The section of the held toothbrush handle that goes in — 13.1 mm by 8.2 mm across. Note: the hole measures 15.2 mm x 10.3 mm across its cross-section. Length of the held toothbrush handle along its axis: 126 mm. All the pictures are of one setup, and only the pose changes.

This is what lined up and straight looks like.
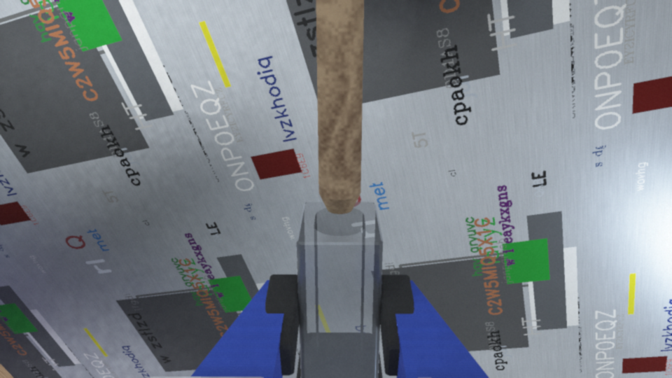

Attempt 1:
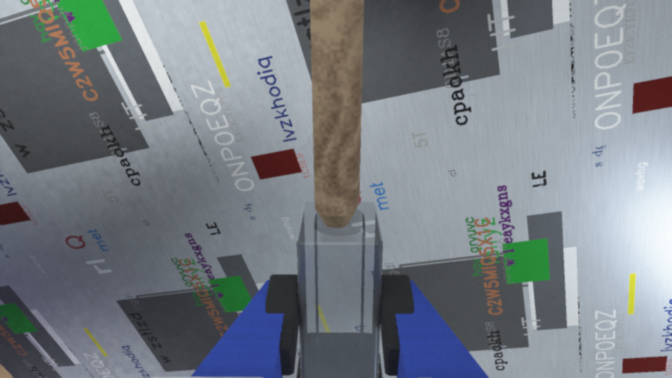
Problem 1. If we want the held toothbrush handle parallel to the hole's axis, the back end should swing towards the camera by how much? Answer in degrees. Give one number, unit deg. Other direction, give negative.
-6
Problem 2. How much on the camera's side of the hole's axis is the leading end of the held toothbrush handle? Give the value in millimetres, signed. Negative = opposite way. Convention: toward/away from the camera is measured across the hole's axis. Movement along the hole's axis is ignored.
2.0
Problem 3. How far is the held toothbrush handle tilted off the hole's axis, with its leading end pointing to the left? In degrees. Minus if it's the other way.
0
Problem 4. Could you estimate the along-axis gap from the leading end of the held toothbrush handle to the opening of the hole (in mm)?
1.3 mm

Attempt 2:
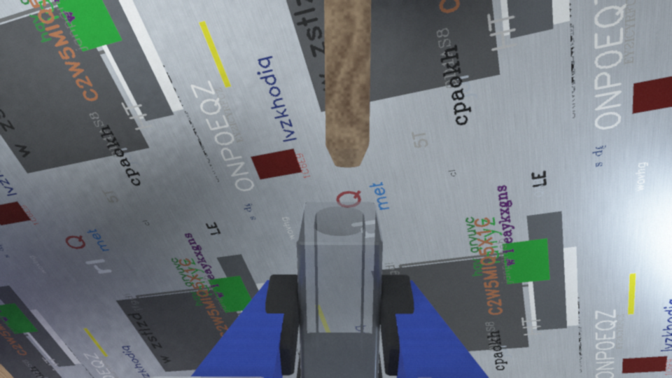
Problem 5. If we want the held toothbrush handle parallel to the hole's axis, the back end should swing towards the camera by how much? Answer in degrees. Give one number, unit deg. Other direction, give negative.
6
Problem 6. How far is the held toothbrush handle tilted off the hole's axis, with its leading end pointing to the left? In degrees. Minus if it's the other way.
0
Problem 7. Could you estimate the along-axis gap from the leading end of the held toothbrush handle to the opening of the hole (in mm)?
12.2 mm

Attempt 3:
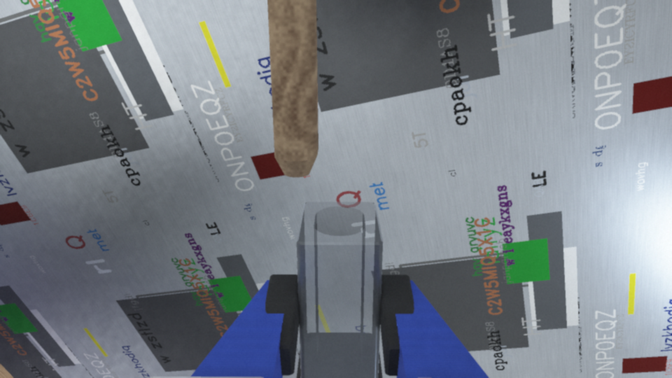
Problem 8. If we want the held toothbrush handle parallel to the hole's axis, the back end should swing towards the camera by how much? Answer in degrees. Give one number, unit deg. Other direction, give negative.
0
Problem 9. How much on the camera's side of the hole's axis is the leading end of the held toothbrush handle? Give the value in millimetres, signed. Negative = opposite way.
-1.0
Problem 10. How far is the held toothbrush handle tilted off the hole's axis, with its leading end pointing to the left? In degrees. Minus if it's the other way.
0
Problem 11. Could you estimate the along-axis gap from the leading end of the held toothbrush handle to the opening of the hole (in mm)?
10.4 mm

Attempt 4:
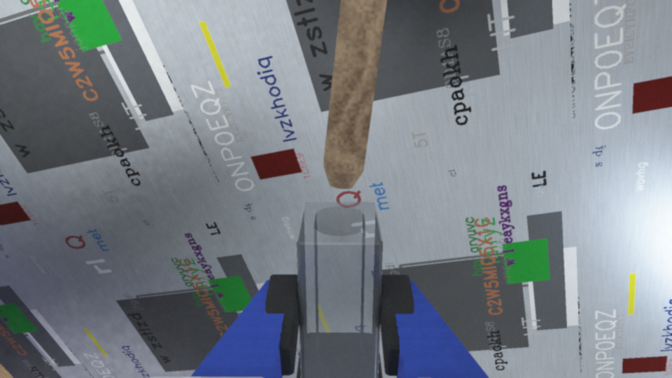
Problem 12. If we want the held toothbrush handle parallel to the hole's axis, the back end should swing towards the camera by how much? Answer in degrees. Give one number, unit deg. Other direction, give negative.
2
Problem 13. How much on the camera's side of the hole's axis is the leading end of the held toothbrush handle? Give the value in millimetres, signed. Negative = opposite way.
-4.5
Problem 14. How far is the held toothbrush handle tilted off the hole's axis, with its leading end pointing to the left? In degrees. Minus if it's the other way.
7
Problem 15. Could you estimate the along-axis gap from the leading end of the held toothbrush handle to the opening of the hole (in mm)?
6.5 mm

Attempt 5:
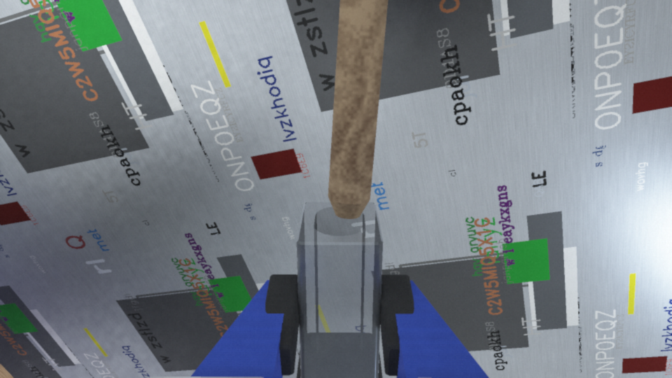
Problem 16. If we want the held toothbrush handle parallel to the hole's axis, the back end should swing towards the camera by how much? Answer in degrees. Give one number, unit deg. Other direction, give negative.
2
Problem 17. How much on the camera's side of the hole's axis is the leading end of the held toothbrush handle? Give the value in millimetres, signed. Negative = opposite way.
1.0
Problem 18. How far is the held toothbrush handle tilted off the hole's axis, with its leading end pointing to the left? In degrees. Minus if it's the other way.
4
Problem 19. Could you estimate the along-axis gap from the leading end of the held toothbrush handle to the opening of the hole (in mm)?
2.2 mm

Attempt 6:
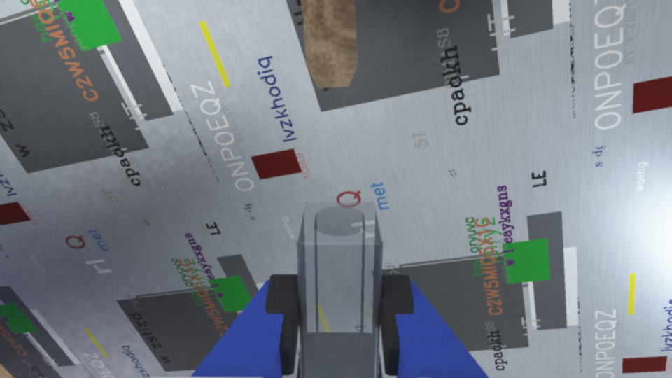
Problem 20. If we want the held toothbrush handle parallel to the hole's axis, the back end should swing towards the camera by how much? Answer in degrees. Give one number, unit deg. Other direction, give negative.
7
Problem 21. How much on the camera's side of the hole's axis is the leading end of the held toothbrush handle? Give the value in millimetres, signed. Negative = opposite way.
-1.6
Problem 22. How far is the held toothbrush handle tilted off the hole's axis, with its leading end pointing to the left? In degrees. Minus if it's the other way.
-3
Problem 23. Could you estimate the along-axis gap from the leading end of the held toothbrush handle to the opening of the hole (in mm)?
26.8 mm

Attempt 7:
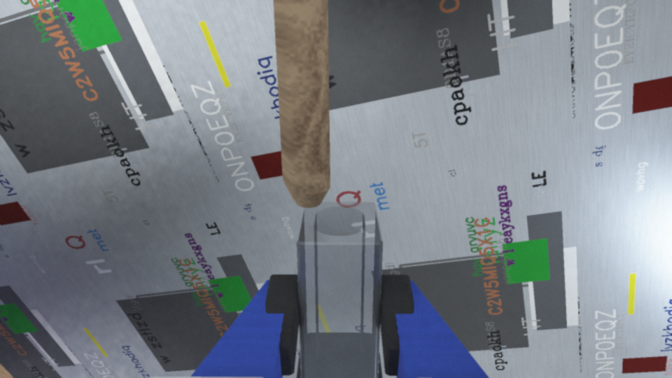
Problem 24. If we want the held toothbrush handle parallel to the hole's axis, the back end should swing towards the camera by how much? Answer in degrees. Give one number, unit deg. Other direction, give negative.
-2
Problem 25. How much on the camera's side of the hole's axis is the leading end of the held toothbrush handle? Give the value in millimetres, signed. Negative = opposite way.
-2.8
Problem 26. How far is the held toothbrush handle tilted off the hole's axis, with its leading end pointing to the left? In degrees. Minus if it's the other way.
0
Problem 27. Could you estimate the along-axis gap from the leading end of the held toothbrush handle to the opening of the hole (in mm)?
3.4 mm
